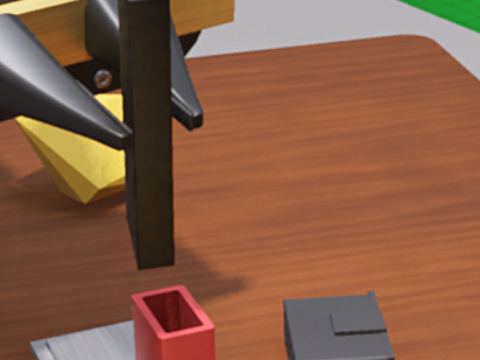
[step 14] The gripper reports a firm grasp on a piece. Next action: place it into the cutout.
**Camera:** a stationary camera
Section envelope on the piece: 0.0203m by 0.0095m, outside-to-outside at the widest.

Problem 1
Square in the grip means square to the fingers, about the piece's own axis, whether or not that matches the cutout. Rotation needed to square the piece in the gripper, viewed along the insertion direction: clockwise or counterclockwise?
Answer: Counterclockwise
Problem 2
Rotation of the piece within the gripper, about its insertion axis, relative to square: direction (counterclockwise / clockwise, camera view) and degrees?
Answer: clockwise, 20°
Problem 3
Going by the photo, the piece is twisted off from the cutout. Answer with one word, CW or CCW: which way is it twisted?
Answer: CW
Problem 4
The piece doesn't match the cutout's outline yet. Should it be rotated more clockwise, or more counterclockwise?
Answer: It should be rotated more counterclockwise.
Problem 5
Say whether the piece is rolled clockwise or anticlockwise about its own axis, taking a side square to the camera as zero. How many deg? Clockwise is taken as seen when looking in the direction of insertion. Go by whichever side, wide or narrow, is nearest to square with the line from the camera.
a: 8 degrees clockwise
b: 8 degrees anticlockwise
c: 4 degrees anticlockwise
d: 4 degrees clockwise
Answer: b
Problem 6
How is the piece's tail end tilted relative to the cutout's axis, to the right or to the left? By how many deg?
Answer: 1 degree right
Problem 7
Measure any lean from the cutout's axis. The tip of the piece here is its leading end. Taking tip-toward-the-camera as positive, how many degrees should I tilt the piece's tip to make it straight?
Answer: 17 degrees
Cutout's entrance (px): [172, 311]
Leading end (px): [150, 240]
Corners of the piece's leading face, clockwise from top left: [126, 216], [162, 212], [175, 265], [137, 270]
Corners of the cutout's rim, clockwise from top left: [140, 297], [178, 289], [204, 325], [165, 334]
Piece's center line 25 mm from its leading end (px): [148, 166]
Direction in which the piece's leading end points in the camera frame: [-0.01, 0.82, 0.57]
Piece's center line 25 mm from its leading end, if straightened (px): [145, 151]
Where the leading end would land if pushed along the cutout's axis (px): [154, 314]
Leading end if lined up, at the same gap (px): [168, 237]
